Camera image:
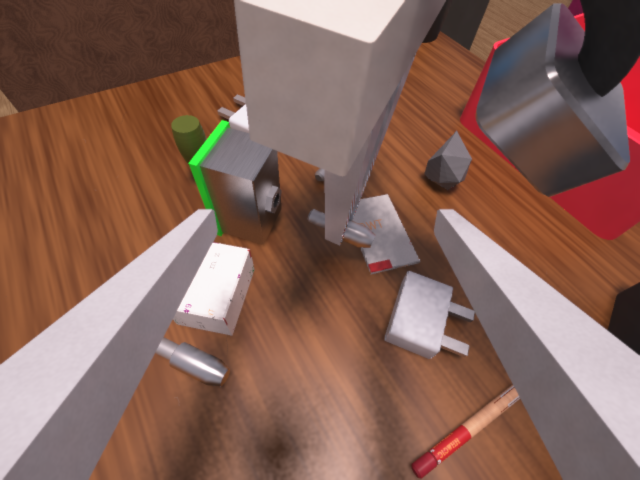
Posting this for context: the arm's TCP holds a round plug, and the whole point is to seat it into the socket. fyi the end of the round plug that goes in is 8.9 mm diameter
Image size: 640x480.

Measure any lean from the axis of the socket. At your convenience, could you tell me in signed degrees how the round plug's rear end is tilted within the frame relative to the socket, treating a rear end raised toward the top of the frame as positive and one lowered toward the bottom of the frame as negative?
-6°

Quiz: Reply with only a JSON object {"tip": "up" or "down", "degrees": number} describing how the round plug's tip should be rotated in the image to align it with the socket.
{"tip": "down", "degrees": 6}

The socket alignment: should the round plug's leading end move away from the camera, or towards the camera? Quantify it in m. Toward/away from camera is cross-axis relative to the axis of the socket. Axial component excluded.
Hard to tell from this view: somewhere between 0.0110 m towards and 0.0010 m towards. I'd look again from closer, or from another side.
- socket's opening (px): (276, 200)
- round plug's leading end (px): (309, 214)
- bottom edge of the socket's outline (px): (274, 207)
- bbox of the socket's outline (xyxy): [273, 193, 279, 207]
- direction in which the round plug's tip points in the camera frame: [-0.91, -0.39, 0.15]
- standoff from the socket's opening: 0.0226 m
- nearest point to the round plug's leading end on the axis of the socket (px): (309, 210)
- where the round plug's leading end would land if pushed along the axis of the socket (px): (276, 205)
